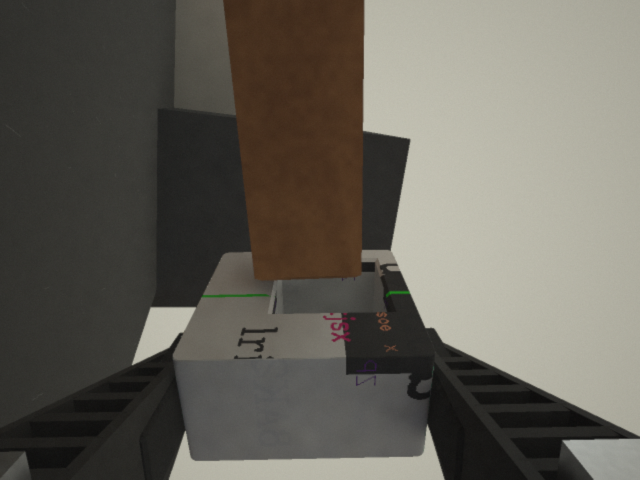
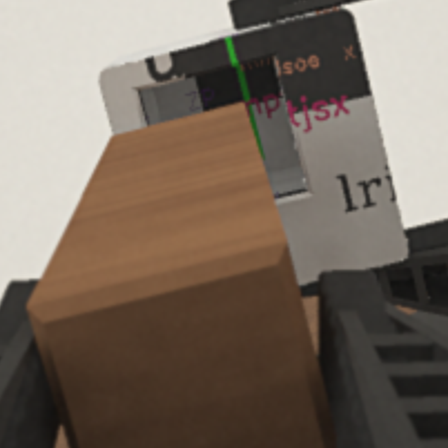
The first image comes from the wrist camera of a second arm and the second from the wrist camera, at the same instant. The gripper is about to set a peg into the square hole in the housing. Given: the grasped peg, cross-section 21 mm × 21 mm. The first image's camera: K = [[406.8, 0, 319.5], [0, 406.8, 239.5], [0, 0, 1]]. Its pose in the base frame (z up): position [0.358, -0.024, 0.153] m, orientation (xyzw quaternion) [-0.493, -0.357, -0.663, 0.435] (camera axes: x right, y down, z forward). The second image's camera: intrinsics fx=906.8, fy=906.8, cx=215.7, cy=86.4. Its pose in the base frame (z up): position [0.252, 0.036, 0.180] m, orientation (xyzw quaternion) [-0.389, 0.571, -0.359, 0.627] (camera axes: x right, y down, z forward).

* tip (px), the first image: x=308, y=258
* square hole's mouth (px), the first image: x=329, y=282
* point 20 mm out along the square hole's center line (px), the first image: x=329, y=190
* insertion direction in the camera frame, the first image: [0.01, 0.93, 0.38]
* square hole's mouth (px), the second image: x=223, y=142
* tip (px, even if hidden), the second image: x=194, y=181
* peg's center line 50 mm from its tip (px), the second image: x=192, y=301
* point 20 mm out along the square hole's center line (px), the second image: x=221, y=170
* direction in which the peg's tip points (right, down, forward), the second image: [-0.02, -0.14, 0.99]
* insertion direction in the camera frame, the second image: [0.02, -0.13, 0.99]
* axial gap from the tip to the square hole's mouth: 3.1 mm
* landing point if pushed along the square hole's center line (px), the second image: x=195, y=177
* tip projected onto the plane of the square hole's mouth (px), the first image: x=309, y=270
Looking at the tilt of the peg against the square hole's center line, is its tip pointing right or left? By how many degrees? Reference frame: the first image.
right, 1 deg
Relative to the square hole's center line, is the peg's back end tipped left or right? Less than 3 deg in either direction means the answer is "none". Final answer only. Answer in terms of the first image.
none
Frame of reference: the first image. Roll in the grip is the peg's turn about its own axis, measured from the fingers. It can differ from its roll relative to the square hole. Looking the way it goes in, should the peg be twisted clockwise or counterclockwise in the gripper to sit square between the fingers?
It should be twisted clockwise in the gripper.
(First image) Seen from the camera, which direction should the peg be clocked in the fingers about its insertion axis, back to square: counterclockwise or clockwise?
clockwise
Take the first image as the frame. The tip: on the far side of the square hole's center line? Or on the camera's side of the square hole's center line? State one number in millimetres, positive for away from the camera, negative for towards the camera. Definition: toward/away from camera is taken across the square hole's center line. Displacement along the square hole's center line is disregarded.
5.7
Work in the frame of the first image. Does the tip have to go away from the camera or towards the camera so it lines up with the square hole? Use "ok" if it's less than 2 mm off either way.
towards
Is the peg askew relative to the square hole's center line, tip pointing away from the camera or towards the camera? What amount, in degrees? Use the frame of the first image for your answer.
away, 2 deg
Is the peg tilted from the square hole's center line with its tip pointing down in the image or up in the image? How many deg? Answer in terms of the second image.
up, 1 deg
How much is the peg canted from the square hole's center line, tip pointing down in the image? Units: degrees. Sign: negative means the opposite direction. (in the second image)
-1
